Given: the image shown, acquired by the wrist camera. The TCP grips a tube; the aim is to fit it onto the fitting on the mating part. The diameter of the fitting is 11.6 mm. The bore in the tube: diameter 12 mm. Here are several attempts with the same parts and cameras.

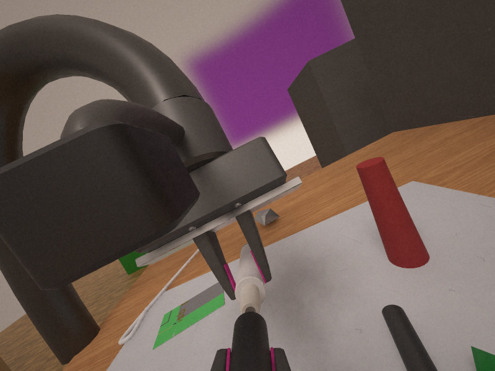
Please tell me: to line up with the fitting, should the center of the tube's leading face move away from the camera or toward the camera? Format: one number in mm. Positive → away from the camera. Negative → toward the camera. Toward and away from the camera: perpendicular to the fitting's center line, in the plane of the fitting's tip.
0.0
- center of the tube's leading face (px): x=250, y=328

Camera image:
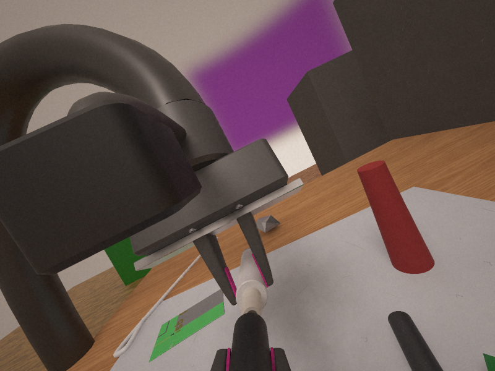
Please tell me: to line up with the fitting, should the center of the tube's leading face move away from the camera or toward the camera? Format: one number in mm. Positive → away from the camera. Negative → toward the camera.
-1.4
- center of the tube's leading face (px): x=250, y=329

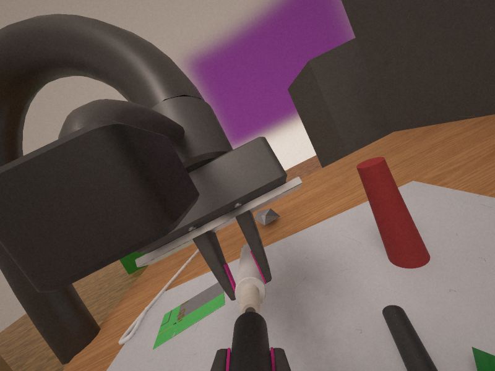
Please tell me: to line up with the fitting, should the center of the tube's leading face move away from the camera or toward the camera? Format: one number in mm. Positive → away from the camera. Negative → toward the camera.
0.1
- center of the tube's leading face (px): x=250, y=328

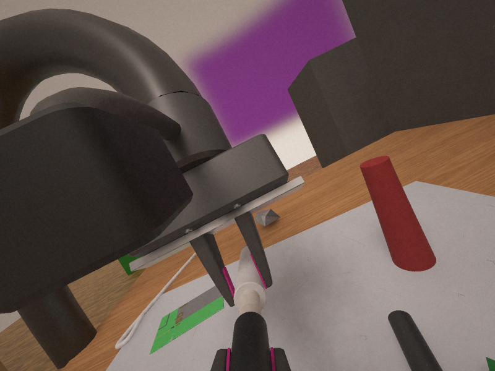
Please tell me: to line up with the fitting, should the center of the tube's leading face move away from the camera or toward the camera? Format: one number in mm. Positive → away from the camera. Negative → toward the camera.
0.0
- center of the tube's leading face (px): x=250, y=328

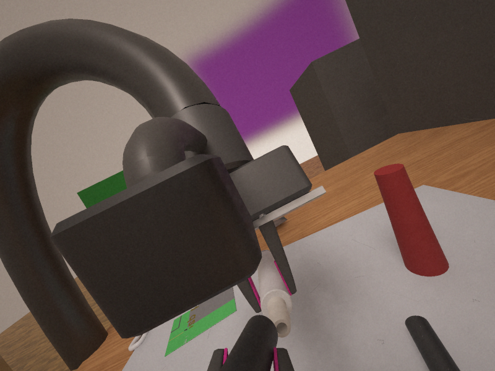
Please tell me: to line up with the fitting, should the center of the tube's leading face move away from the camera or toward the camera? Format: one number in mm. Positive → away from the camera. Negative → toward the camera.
6.7
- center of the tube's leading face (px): x=261, y=333

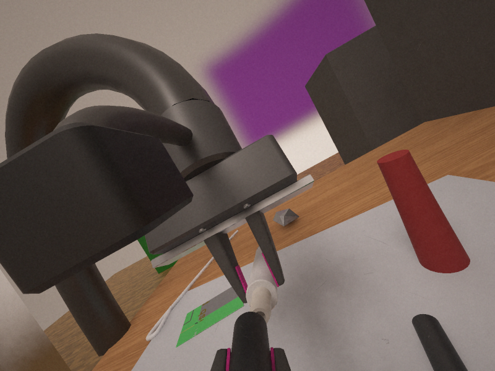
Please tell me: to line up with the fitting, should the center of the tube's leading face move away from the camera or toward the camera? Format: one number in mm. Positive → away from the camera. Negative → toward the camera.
-0.5
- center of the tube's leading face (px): x=250, y=328
